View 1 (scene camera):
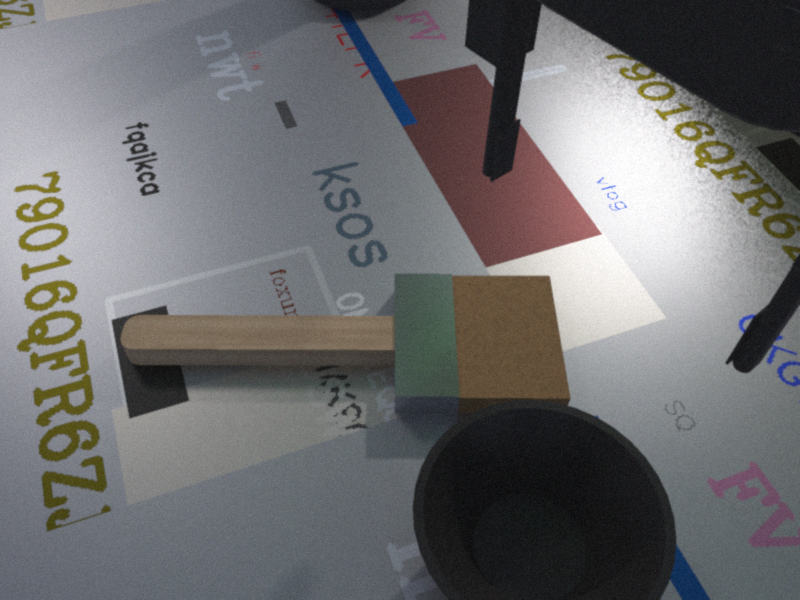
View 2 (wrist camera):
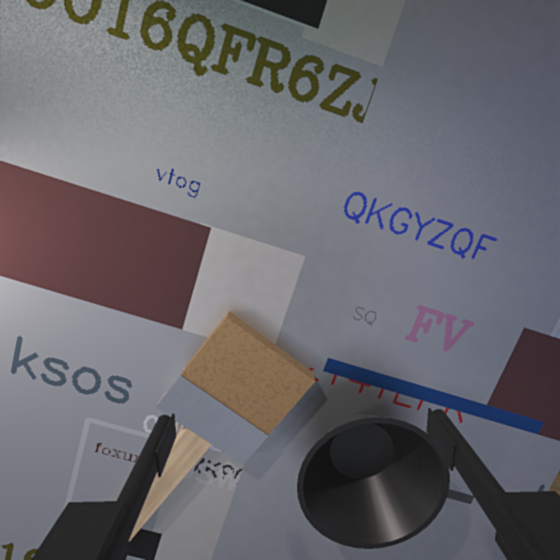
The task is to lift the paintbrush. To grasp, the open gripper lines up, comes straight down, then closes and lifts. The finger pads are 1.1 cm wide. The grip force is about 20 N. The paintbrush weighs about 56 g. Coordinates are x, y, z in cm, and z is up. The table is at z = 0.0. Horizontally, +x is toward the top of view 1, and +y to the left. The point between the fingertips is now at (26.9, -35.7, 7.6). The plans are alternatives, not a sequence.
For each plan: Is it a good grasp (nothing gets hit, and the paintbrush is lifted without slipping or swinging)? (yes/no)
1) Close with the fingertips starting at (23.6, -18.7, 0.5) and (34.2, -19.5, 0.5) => yes
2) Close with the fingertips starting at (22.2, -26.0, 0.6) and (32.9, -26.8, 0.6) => yes
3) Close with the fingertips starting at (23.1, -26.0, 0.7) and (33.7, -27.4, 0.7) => yes
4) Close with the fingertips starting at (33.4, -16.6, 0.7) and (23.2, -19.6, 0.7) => no
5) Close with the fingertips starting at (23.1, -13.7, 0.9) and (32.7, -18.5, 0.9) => no
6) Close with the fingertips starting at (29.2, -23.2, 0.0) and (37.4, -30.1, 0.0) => no
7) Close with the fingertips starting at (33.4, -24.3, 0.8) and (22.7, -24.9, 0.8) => yes
